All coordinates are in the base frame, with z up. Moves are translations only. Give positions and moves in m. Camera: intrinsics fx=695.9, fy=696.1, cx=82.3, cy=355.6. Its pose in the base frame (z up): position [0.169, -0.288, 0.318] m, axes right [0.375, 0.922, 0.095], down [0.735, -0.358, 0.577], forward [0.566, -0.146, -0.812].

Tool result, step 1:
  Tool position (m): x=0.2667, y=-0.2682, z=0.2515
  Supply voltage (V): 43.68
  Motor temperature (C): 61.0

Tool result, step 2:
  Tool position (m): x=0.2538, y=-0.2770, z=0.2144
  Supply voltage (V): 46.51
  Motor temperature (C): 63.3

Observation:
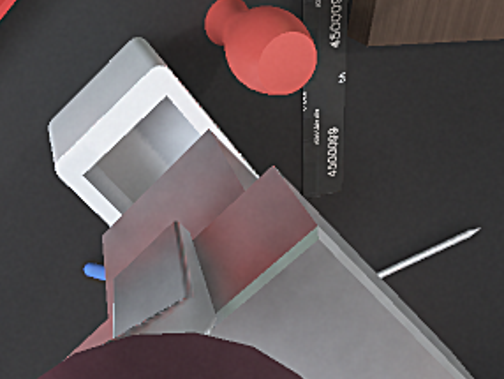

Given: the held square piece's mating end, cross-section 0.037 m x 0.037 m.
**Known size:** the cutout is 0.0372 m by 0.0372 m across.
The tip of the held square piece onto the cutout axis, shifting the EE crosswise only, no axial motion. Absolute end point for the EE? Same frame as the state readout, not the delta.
x=0.2626, y=-0.2796, z=0.2144
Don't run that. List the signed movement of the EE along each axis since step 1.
x=-0.0129, y=-0.0088, z=-0.0371
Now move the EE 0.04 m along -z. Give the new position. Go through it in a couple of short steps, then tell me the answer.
Now at x=0.2538, y=-0.2770, z=0.2144
Move by x=0.0000, y=0.0000, z=-0.0400
x: 0.2538 + 0.0000 = 0.2538
y: -0.2770 + 0.0000 = -0.2770
z: 0.2144 - 0.0400 = 0.1744
Answer: x=0.2538, y=-0.2770, z=0.1744
